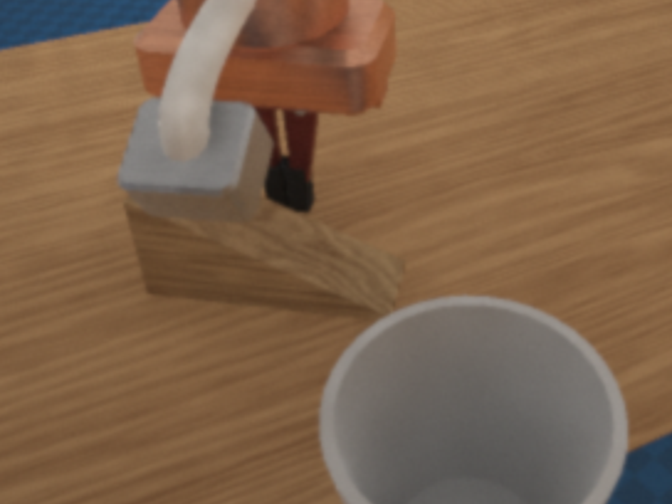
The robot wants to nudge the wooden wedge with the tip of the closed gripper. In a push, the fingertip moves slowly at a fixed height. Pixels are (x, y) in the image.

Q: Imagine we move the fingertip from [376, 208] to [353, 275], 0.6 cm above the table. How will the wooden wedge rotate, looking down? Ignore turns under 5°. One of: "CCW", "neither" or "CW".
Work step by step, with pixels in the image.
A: In the image, it goes mostly down.
The center of mass is at [239, 246]. Projected to the push's height, it's at [242, 264].
The push's line passes right of the center of mass.
Pushing down, right of the center of mass, turns it clockwise.
Answer: CW
